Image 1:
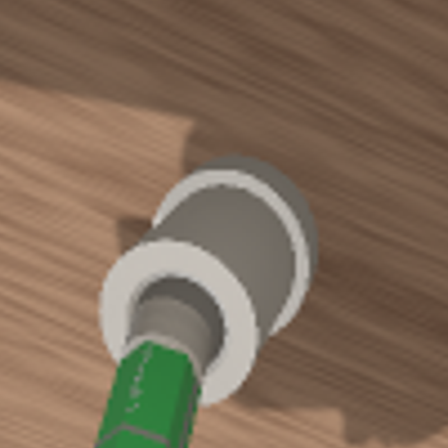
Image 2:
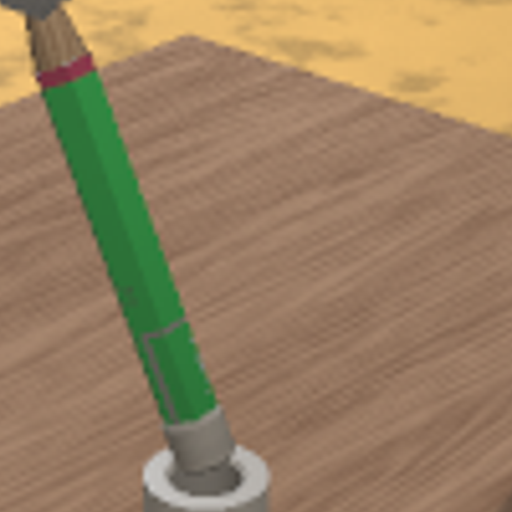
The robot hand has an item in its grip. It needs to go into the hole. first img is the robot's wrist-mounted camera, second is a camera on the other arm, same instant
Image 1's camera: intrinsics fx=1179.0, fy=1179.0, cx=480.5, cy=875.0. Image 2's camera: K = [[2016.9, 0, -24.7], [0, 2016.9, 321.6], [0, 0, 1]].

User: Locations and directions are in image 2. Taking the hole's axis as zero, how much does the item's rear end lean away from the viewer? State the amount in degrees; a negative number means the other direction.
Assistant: 9

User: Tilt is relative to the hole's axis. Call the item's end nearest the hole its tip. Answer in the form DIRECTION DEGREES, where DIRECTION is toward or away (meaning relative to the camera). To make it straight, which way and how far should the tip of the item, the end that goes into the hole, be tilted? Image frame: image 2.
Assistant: away 9

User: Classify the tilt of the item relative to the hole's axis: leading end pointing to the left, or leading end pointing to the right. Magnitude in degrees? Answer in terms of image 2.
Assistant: 18 degrees right

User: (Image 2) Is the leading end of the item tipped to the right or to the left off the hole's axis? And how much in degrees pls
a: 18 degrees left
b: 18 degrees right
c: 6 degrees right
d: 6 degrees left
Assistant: b

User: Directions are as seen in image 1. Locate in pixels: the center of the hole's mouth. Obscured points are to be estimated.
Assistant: (178, 327)

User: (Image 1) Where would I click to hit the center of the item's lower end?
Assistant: (173, 330)

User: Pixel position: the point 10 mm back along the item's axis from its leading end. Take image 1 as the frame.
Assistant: (160, 379)

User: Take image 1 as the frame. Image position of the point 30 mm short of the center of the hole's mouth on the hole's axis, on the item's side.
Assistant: (123, 399)

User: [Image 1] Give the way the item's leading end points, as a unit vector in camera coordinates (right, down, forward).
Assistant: [0.03, -0.86, 0.51]

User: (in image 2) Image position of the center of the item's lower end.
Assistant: (207, 461)

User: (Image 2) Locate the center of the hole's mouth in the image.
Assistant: (206, 474)

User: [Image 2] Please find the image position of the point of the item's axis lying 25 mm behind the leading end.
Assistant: (158, 326)

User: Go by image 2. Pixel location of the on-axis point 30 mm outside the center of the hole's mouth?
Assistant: (204, 315)

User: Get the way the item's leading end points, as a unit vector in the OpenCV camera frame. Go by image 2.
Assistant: [0.35, 0.89, 0.28]

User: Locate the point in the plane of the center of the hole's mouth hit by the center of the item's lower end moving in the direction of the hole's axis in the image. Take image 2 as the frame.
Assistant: (208, 474)

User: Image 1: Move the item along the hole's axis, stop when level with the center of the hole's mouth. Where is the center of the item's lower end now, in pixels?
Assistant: (177, 324)

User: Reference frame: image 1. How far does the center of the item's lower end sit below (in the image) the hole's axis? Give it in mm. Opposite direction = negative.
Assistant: -0.3
